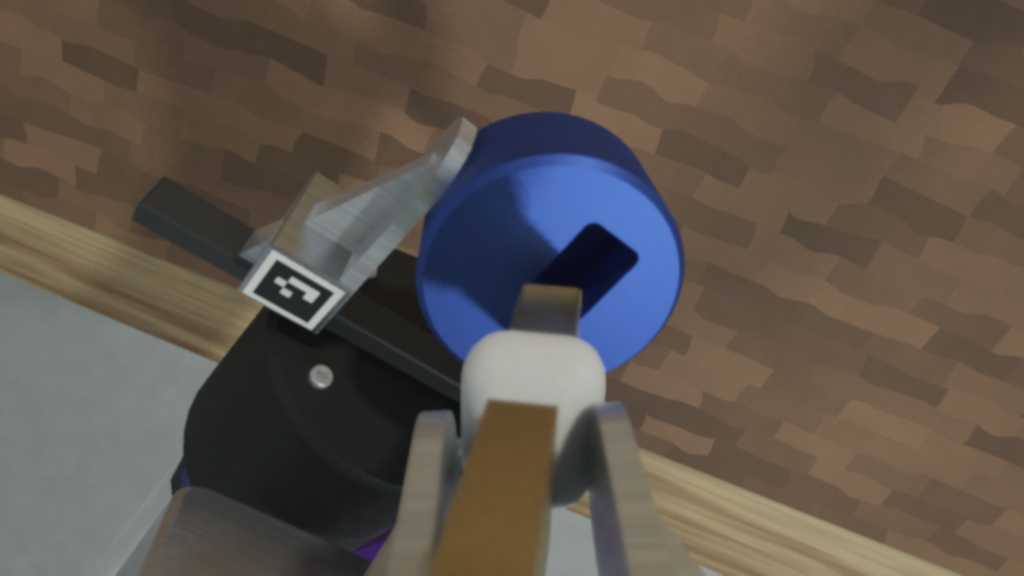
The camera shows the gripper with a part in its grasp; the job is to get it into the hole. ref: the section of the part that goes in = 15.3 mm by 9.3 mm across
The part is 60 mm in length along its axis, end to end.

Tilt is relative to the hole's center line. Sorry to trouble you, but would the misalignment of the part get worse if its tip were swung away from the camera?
Yes

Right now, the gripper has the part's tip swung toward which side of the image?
Right

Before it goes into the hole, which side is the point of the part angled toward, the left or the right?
It's angled toward the right.

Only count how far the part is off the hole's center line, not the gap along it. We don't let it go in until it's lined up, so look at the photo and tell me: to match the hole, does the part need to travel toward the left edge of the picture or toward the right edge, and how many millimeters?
Toward the right edge, 6.9 mm

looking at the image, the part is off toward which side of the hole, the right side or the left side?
the left side

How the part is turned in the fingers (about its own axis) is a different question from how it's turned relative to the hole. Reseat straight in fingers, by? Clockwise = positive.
-4°

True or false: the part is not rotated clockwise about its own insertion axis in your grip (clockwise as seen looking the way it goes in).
False

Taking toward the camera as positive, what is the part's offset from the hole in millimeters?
-4.9 mm

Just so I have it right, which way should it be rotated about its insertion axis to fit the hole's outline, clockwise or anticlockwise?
Clockwise

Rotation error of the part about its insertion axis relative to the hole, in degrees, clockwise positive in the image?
-38

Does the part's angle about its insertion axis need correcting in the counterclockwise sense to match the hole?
No.
